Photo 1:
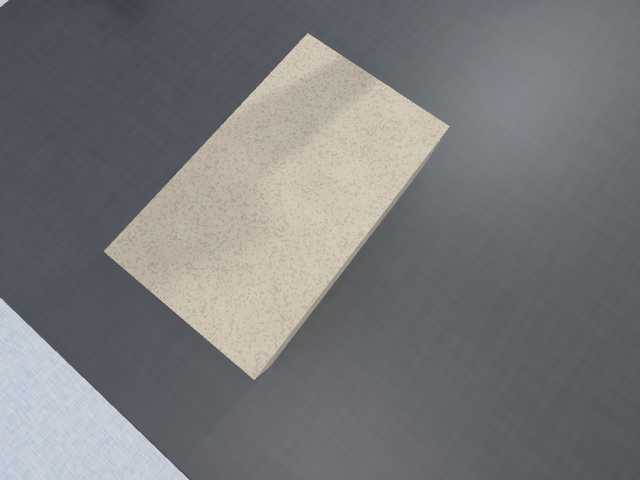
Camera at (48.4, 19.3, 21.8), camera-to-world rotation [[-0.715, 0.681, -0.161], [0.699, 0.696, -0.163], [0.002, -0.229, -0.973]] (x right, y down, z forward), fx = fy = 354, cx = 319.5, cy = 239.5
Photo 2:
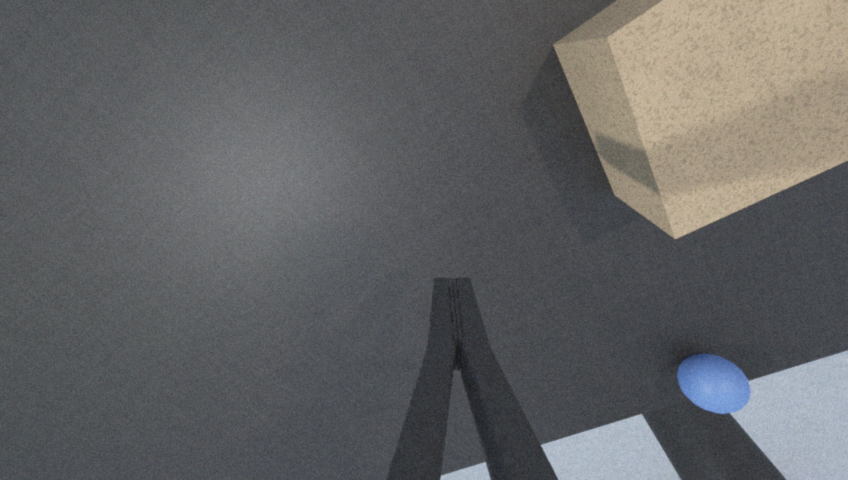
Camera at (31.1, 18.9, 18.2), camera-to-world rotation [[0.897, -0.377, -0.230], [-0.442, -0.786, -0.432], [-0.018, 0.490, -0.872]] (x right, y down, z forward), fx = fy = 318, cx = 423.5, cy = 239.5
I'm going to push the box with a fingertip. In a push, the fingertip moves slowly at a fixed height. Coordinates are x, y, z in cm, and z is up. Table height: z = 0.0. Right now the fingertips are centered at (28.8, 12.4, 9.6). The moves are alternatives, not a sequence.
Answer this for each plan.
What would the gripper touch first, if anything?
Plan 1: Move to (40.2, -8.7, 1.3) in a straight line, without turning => The ball
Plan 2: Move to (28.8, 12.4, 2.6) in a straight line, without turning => Nothing
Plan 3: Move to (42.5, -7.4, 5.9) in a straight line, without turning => Nothing
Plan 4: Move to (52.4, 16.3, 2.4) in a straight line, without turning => The box
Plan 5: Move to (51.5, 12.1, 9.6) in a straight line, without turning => Nothing
